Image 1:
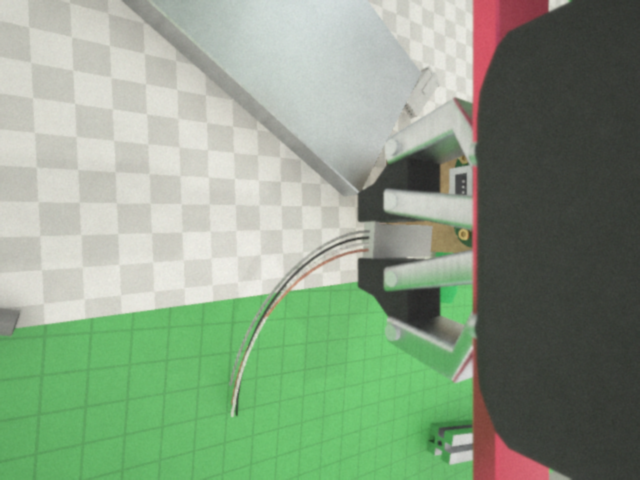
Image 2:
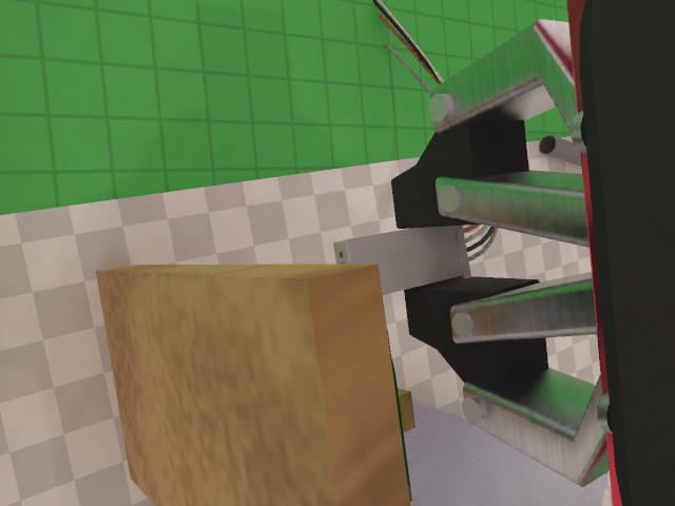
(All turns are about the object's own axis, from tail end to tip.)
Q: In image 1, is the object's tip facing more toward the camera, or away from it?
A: away
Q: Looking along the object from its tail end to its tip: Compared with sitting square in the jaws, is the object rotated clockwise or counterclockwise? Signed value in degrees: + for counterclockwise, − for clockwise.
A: -5
